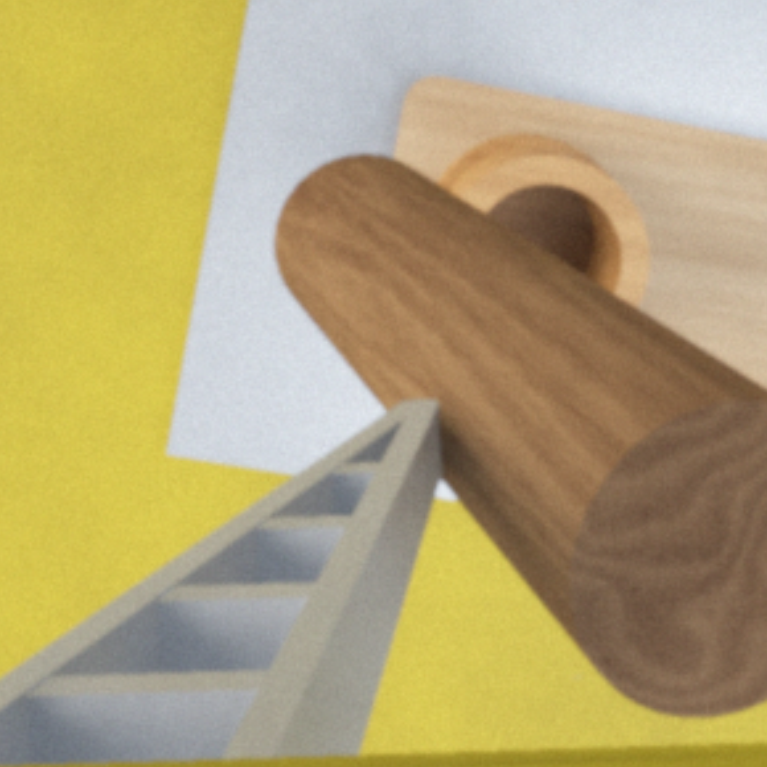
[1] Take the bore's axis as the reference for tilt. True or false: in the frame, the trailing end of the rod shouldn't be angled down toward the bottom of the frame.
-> True

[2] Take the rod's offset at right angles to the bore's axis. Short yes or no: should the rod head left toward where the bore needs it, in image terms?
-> No

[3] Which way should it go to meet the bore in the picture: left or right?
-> Right

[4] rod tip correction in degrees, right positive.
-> 14

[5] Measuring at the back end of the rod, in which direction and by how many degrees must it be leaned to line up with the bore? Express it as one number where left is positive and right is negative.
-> +14°

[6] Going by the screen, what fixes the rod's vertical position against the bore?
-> Bring it lower

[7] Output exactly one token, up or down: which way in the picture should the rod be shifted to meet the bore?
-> down
